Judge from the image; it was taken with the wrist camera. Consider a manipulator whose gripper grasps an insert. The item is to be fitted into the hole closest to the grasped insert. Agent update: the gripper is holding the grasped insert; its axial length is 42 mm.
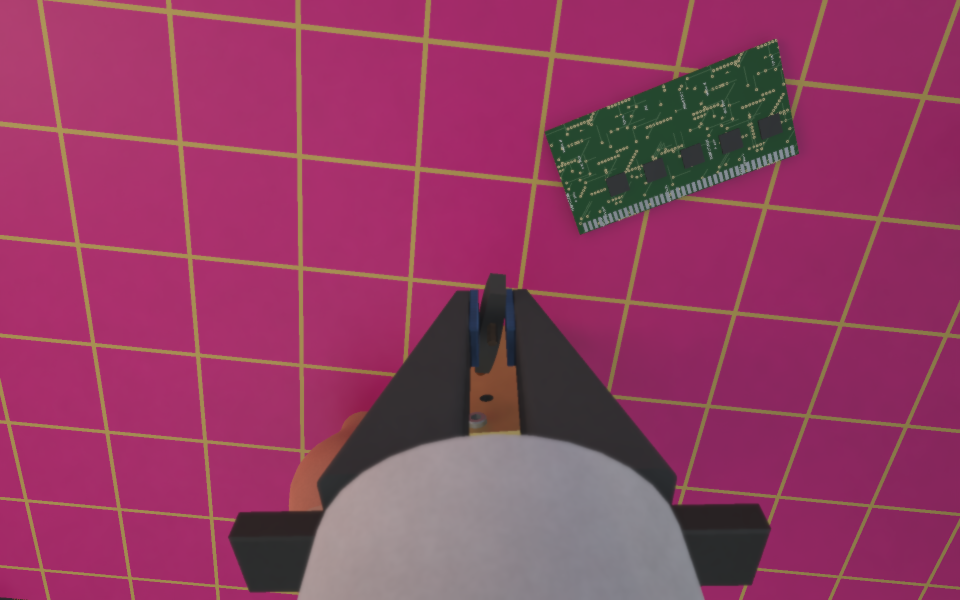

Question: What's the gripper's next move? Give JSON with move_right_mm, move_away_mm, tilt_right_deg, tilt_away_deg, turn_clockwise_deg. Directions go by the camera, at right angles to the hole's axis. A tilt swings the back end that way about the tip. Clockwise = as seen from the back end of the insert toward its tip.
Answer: {"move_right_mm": 1.3, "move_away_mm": -6.6, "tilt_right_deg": -10, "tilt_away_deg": 27, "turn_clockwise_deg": 0}
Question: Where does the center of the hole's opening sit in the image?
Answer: [486, 398]
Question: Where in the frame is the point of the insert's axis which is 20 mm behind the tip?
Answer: [487, 334]
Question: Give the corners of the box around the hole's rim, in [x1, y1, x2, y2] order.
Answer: [479, 394, 493, 401]
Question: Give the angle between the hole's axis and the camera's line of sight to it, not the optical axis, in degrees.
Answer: 59
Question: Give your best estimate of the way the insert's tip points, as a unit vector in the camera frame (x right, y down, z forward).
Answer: [-0.12, 0.66, 0.74]
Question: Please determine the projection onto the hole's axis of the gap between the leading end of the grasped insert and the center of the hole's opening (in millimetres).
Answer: 6.0
